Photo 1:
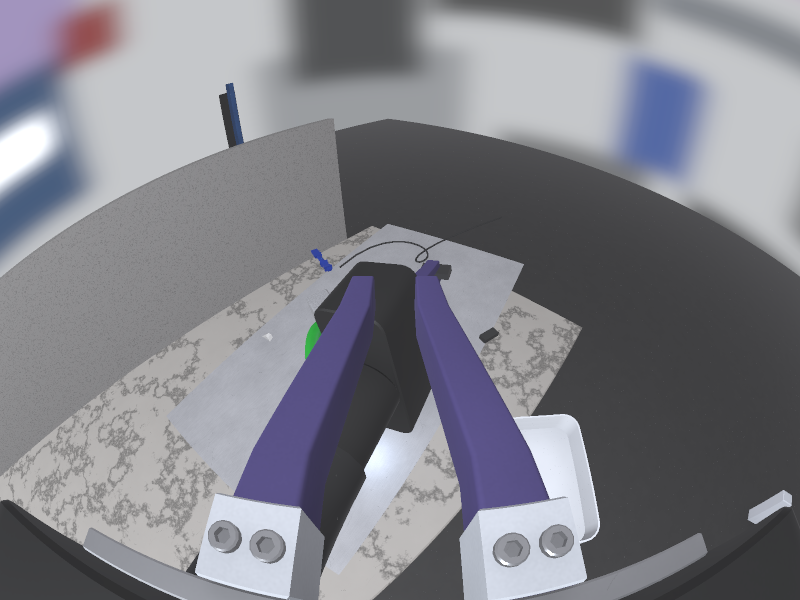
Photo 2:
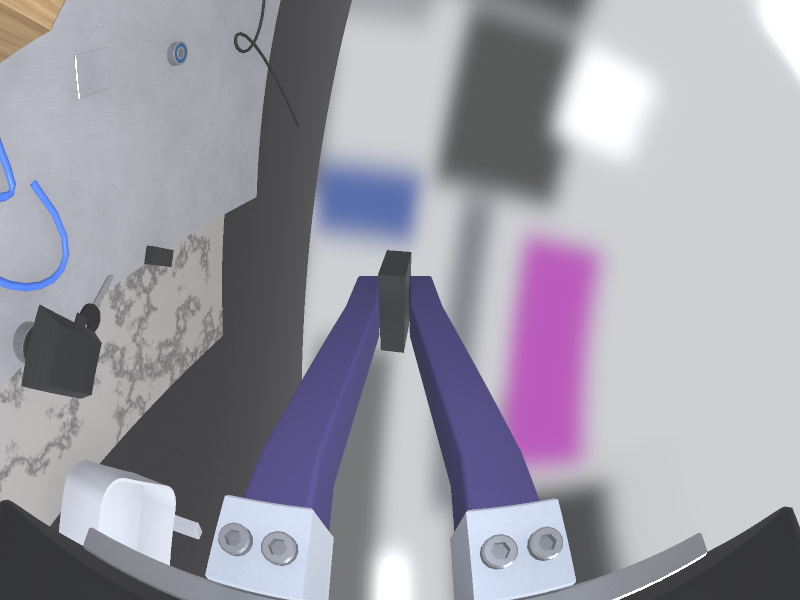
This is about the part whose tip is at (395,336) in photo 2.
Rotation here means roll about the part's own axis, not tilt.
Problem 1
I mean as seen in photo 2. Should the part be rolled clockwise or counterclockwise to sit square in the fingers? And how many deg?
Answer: 8° counterclockwise
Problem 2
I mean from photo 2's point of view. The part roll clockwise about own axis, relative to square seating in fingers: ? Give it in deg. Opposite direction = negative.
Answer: 8
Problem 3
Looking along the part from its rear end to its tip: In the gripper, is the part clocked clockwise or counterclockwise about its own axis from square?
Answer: Clockwise
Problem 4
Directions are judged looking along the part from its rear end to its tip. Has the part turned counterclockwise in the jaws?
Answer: No
